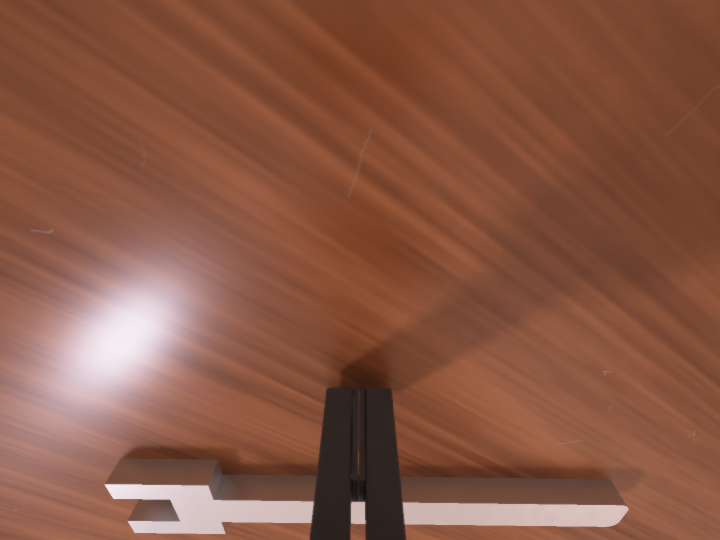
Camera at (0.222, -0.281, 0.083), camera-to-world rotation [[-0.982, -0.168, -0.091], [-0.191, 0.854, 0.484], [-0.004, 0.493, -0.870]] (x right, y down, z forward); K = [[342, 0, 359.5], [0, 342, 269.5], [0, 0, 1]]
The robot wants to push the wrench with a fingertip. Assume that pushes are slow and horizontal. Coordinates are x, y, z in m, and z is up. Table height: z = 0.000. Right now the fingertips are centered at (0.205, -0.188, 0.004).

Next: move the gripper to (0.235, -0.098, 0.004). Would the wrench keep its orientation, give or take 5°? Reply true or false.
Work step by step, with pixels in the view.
The push goes from (358, 397) to (257, 521).
In the view, it goes mostly down.
The center of mass is at (349, 499).
The push's line passes left of the center of mass.
Pushing down, left of the center of mass, turns it counterclockwise.
Answer: false
